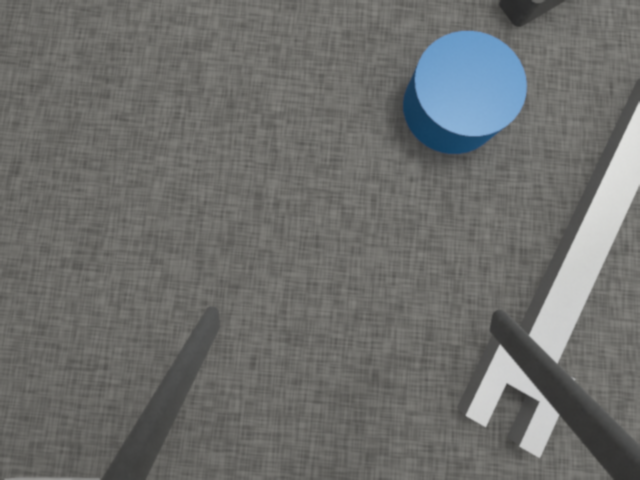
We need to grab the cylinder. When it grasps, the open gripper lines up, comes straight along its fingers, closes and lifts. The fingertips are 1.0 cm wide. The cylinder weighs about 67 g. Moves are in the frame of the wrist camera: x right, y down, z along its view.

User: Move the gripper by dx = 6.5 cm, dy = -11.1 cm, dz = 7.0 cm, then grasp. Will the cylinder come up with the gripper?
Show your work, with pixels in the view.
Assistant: Open fingertips: [378, 83] and [545, 85]
Their height above the table: 2.4 cm
Way in: clear.
The fingers overlap it by 0.5 cm from their tips.
Width at the pads: 5.9 cm
Once gripped, the pads press on it head-on.
Weight: about 67 g
Center of mass: [460, 95]
The pads can hold that.
Answer: Yes.
